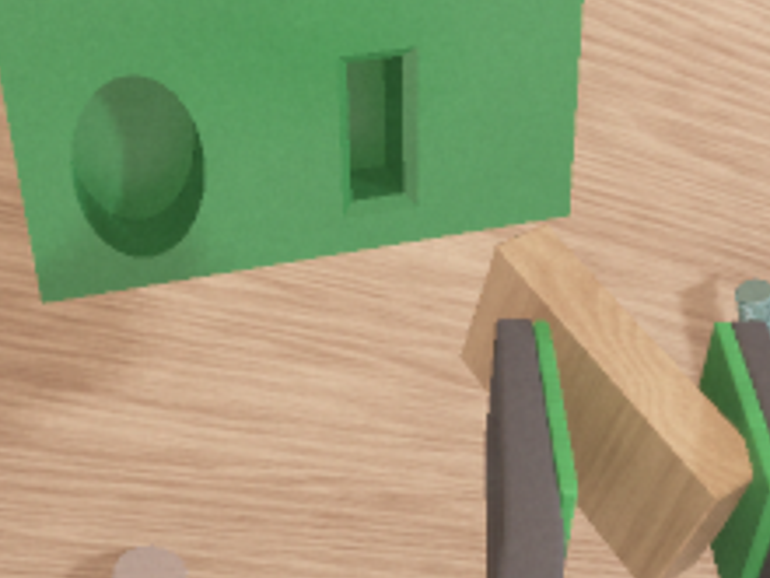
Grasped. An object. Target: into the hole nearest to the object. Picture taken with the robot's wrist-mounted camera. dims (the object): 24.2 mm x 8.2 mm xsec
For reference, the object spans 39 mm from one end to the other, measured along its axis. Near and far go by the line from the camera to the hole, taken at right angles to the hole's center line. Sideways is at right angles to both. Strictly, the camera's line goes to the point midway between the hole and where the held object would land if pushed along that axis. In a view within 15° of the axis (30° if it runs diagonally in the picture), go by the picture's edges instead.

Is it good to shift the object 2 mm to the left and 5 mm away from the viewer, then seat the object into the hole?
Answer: No. That move goes the wrong way. Swing the object's back end 5.8 degrees to the left and 27.0 degrees toward the viewer, pivoting on its tip. Move the object 2 mm to the left and 5 mm toward the viewer. Then guide it straight in.

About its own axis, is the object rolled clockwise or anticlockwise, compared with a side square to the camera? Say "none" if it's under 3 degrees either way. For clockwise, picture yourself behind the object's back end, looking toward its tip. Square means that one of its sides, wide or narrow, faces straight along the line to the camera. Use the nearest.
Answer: Clockwise
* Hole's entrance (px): [379, 135]
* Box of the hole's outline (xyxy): [349, 60, 407, 207]
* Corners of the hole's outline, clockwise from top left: [349, 67], [405, 60], [407, 198], [354, 207]
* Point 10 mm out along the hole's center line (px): [397, 162]
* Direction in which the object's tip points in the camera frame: [-0.54, -0.65, 0.53]
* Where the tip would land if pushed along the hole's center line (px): [404, 152]
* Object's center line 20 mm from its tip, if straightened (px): [561, 382]
